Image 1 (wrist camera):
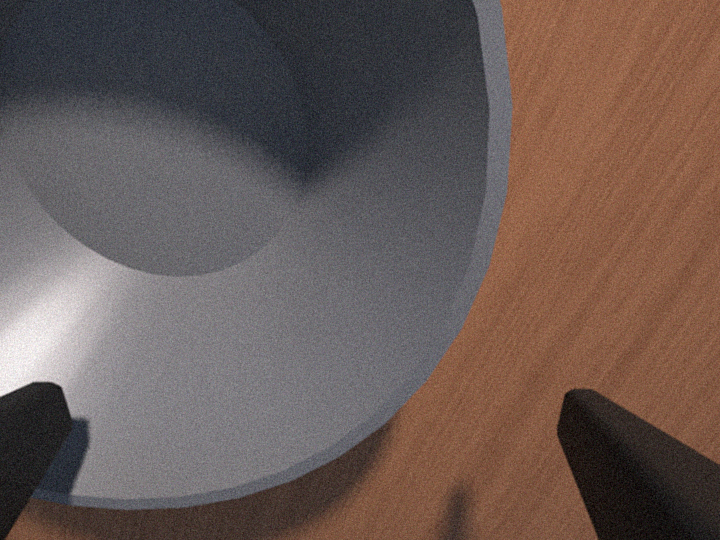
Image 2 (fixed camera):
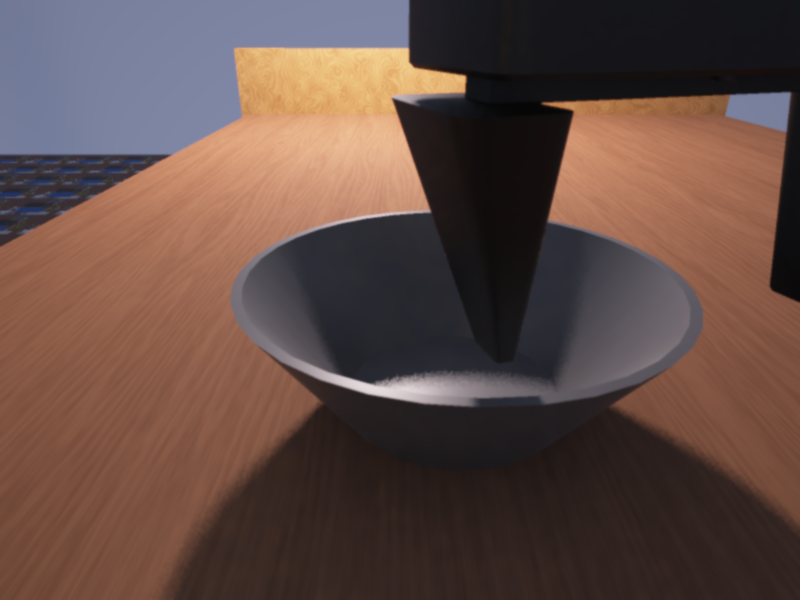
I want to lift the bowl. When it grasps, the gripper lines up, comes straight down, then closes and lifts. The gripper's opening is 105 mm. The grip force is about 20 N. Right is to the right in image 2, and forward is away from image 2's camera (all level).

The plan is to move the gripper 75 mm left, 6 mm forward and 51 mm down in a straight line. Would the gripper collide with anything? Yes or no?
Yes
